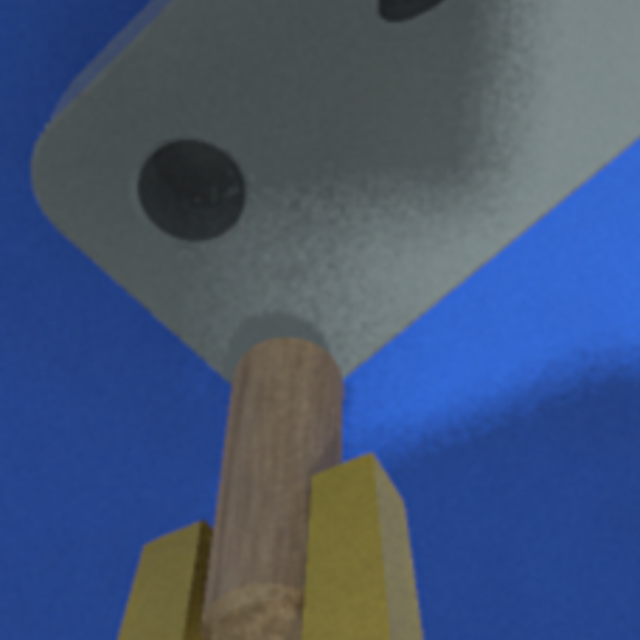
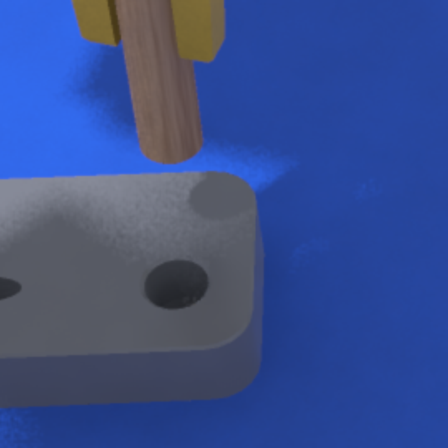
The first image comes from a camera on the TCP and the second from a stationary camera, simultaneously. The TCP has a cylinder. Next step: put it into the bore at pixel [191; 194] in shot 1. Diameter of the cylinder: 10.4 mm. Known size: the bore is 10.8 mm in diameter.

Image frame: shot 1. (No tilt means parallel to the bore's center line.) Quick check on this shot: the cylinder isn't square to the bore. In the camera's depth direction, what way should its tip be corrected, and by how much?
Away from the camera, 3°
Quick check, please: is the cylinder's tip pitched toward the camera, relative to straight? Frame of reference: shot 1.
Yes
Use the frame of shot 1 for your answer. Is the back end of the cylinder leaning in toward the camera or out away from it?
away
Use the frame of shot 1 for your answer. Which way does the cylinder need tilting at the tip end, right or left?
Right
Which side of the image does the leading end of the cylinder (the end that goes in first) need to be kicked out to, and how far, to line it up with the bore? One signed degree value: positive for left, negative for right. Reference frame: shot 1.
-2°
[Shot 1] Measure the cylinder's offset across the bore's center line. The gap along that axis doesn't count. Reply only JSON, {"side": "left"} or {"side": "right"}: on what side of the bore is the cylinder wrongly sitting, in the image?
{"side": "right"}
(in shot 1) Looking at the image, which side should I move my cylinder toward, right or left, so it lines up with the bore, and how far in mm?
Left, 12.9 mm
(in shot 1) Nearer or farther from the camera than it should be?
farther
